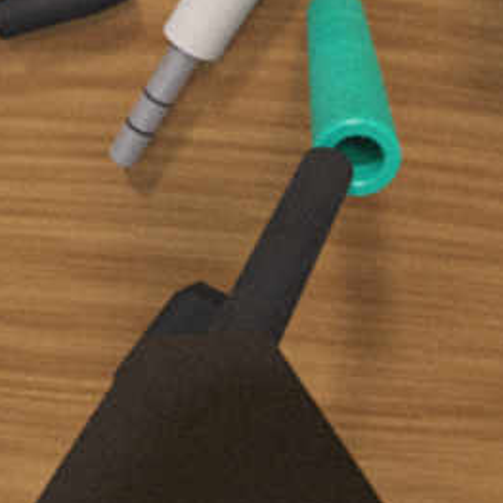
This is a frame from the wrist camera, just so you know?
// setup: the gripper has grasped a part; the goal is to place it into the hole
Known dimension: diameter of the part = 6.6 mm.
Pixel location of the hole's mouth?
(357,160)

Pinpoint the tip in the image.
(329,165)

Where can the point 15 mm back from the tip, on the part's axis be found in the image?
(288,248)

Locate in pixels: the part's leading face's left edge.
(307,163)

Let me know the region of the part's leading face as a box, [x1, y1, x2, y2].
[307, 147, 350, 183]

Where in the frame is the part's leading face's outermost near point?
(326,147)

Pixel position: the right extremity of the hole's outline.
(384,157)

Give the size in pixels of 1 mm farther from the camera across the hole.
7.1

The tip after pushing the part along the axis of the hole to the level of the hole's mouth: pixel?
(328,157)

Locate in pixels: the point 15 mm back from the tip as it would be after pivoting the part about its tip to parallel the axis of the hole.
(334,237)

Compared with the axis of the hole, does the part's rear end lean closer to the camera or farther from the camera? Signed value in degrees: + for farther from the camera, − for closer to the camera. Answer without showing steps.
6

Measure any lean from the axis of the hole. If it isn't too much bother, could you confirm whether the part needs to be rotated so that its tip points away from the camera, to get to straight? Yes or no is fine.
Yes

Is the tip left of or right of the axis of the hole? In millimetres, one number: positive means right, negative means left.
-3.5

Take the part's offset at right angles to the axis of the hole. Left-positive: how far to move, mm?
-3.5 mm

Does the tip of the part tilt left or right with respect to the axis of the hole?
right

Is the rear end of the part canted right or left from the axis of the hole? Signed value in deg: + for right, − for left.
-19

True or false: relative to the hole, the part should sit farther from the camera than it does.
True

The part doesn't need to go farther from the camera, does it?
Yes, it does.
